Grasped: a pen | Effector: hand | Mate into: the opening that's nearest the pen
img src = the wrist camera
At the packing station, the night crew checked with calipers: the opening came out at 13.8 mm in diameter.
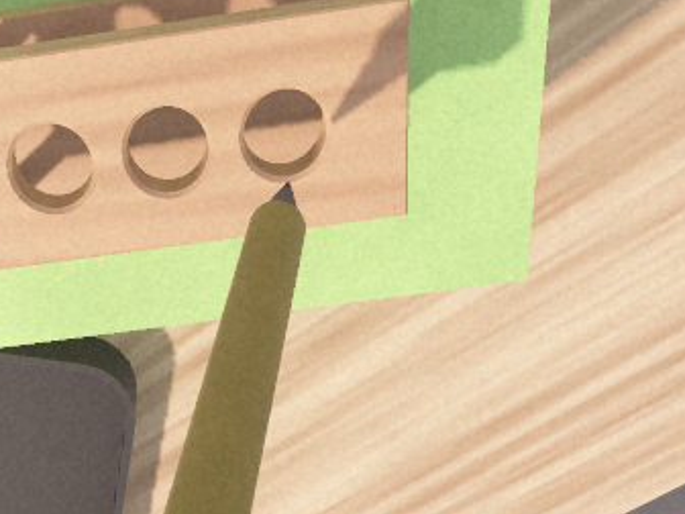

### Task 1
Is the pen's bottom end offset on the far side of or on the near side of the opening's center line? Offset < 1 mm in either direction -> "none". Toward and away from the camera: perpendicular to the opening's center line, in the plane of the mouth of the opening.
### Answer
Far side
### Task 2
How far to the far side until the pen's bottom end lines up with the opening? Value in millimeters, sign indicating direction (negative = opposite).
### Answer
-4.0
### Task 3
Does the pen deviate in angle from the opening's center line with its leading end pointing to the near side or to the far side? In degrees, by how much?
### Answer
Far side, 3°
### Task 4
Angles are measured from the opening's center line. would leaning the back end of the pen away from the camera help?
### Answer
yes
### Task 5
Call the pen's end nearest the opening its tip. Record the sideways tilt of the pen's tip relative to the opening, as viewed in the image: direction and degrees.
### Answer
Right, 9°
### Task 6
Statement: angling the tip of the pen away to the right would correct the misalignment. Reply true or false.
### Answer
false
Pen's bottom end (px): (288, 184)
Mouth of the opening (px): (285, 135)
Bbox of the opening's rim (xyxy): [243, 90, 326, 178]
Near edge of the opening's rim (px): (275, 92)
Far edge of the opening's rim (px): (294, 176)
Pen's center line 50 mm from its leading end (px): (254, 321)
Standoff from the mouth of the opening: 10.8 mm
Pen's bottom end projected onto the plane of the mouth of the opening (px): (282, 161)
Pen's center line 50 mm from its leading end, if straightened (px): (319, 324)
